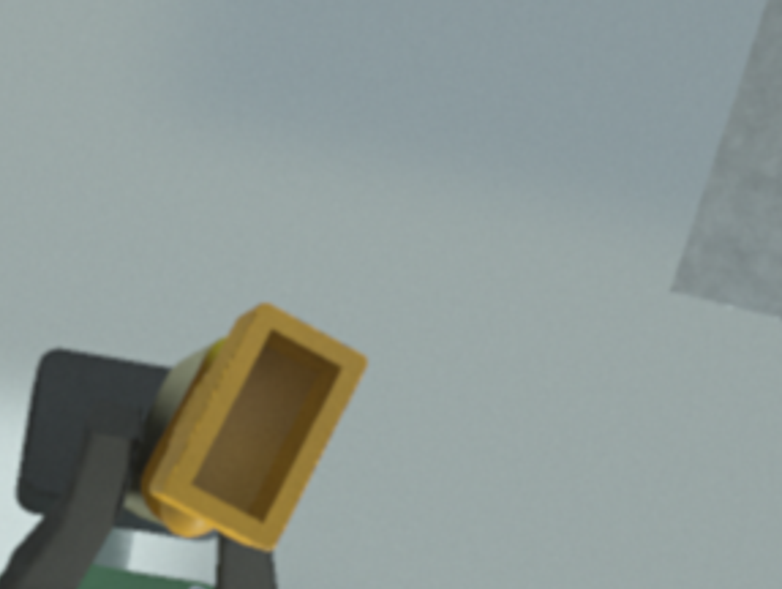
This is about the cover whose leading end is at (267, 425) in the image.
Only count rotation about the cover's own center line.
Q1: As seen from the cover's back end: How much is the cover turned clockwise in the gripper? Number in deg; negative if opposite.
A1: -18.5
